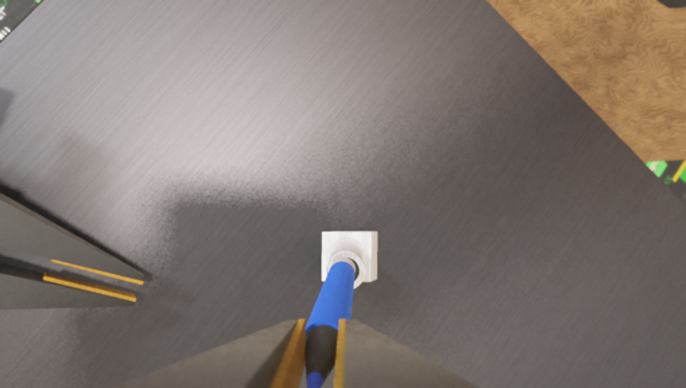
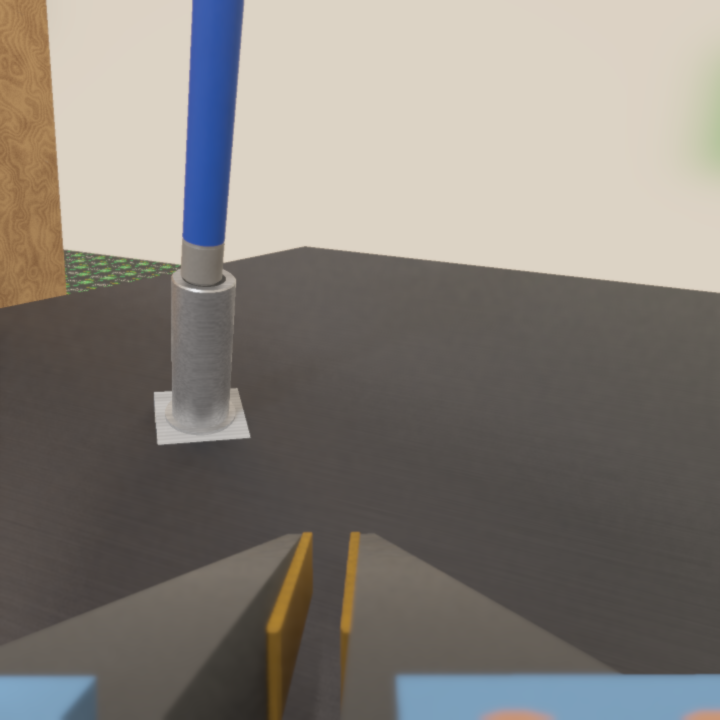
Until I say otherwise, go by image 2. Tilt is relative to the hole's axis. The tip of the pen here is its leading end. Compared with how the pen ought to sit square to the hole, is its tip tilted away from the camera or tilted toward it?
Away from the camera

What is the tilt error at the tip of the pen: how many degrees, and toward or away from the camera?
2° away from the camera

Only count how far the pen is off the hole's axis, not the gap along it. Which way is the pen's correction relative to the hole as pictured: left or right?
Right

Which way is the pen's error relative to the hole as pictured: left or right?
Left

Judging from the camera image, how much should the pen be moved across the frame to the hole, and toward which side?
0.8 mm toward the right

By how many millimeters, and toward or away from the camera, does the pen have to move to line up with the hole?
1.3 mm away from the camera.

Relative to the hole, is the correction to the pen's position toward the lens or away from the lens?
Away from the lens

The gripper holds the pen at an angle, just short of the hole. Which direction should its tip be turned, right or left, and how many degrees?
Right, 2 degrees

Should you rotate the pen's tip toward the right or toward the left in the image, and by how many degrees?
Toward the right, 2°
